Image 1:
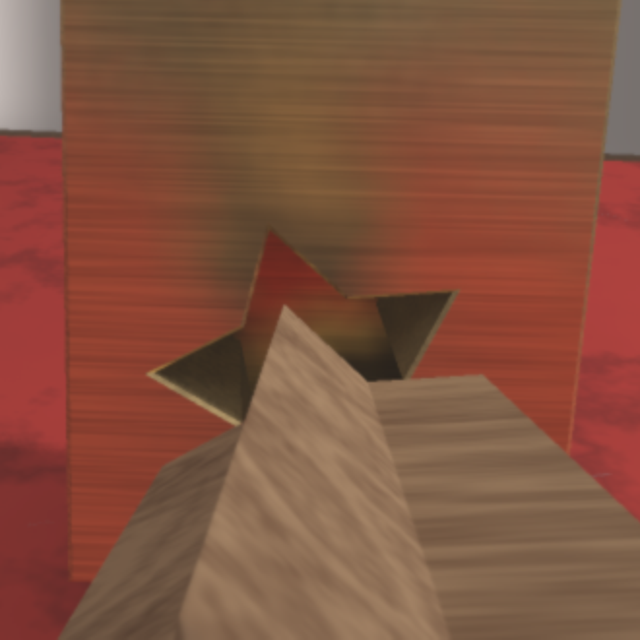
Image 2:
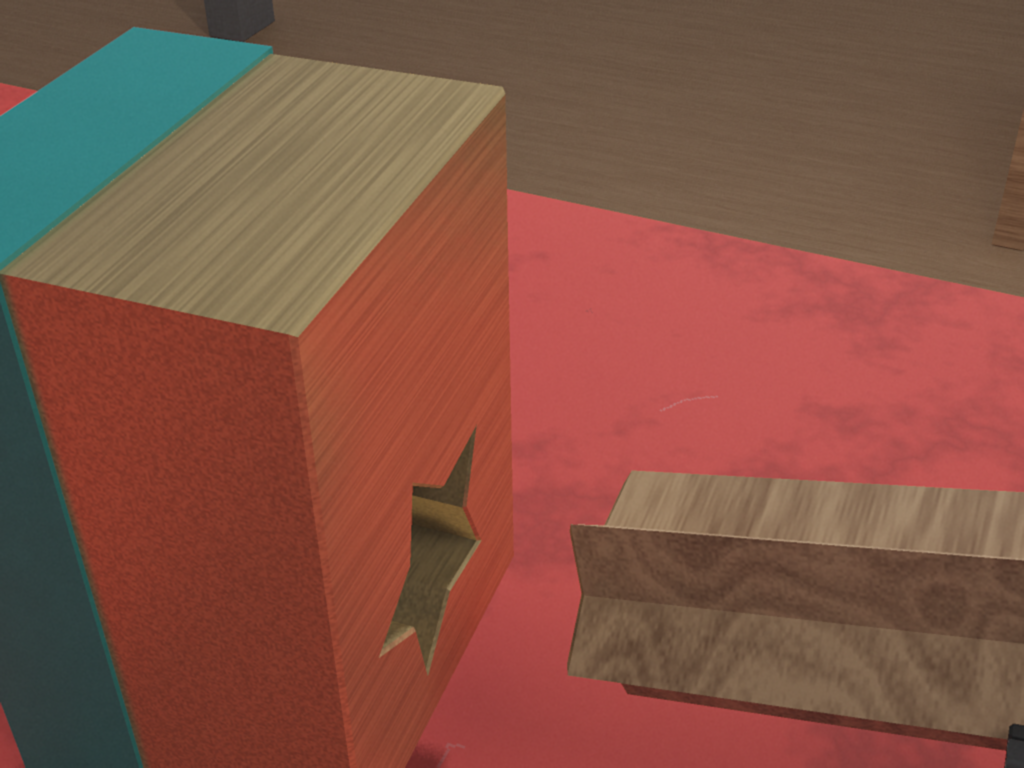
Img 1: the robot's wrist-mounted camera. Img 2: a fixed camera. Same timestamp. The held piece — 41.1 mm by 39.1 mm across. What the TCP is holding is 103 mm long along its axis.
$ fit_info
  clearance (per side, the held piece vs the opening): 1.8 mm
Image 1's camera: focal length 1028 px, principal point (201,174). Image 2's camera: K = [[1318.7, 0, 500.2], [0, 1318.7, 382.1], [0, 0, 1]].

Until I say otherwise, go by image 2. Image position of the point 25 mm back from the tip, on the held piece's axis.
(740,600)

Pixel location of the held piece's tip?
(607,586)

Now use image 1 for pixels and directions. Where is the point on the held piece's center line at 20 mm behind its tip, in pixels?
(340,518)

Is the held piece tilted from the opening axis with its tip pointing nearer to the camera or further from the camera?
Further

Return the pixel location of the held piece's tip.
(336,471)

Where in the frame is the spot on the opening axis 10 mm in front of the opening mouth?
(319,408)

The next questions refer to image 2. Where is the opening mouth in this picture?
(437,555)

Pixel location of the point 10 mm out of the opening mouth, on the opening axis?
(487,568)

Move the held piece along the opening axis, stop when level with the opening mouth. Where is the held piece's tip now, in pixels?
(437,543)

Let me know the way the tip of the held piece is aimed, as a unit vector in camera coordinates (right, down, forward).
[-0.86, -0.02, 0.50]

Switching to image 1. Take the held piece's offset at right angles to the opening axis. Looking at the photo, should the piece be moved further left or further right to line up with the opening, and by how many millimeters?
Further left, 1 mm

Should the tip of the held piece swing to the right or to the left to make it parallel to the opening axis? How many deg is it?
1° left

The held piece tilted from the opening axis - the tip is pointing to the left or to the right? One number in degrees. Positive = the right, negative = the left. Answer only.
1

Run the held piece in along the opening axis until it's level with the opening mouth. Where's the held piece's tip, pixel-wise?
(316,360)

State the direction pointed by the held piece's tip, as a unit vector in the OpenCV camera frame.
[0.11, 0.04, 0.99]

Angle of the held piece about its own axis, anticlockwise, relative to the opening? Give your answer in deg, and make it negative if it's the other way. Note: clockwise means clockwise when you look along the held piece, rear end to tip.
1

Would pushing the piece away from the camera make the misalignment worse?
No

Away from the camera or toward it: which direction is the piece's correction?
Away from the camera.

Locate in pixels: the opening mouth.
(314,379)
